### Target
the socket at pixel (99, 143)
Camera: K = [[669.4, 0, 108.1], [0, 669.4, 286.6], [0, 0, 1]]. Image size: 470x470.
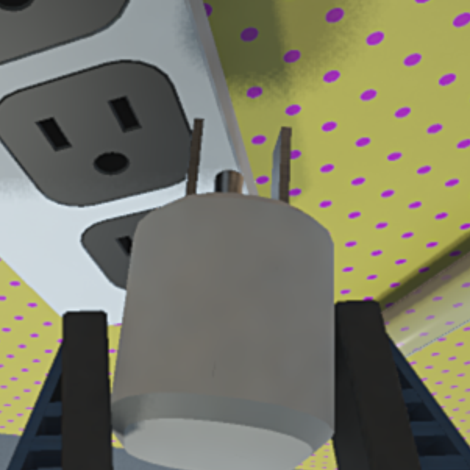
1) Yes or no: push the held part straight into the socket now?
No. Swing the held part's back end 10.5° right and 2.0° towards the camera, pivoting on its tip. Twist it 19.0° counterclockwise, as seen from its back end. Shift the held part 22 mm left and 5 mm away from the camera. Then slide it straight in.
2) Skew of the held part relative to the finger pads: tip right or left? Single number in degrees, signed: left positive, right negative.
-10.1
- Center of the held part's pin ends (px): [234, 154]
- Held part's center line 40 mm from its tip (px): [215, 400]
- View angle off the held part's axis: 53.2°
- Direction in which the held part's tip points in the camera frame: [0.14, -0.90, 0.42]
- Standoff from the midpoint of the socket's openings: 9 mm
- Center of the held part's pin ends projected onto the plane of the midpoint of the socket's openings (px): [227, 110]
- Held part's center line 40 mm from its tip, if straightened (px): [272, 398]
